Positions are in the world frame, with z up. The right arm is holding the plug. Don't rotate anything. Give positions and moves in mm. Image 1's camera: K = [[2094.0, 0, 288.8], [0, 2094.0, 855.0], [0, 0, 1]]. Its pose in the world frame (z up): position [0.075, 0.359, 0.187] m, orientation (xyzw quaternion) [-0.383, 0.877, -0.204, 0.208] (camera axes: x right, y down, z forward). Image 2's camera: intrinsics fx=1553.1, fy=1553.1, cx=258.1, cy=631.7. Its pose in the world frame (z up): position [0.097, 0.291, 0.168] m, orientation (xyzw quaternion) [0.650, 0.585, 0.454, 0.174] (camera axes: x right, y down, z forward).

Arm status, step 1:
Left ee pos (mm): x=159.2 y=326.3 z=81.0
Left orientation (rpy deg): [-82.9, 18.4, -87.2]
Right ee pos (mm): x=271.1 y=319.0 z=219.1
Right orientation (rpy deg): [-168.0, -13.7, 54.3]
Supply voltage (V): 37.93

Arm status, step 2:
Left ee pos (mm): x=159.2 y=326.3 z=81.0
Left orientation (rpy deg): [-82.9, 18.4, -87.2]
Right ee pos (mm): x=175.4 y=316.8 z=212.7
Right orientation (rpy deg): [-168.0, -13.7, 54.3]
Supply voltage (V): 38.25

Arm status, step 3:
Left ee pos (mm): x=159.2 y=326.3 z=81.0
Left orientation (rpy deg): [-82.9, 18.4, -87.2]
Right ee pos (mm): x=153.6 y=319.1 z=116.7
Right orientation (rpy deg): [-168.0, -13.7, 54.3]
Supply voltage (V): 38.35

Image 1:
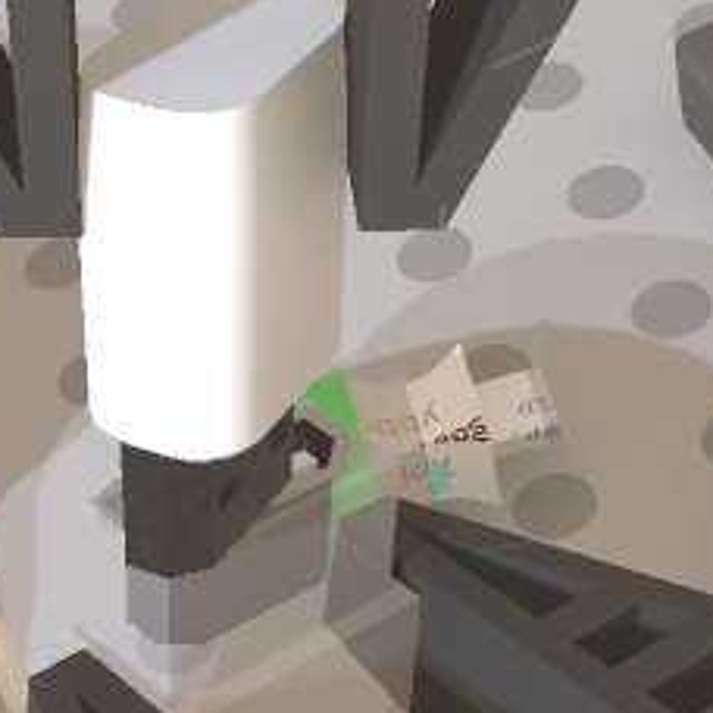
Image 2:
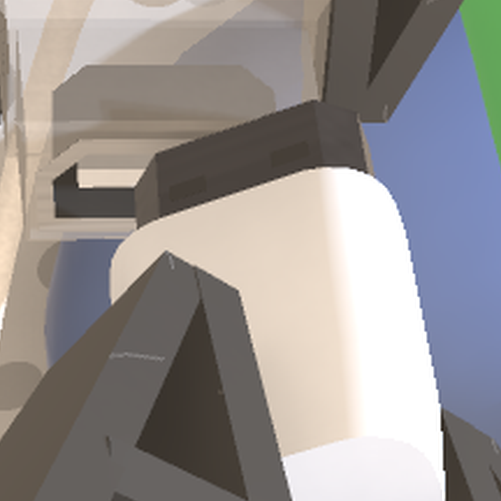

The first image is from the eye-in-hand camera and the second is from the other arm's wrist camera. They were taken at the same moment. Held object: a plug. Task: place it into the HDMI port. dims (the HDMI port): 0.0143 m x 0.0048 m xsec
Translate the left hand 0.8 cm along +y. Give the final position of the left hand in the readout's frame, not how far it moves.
x=159.2 y=334.3 z=81.0
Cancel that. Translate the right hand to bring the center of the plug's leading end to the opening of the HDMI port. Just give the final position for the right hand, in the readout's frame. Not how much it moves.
x=157.1 y=315.4 z=114.1
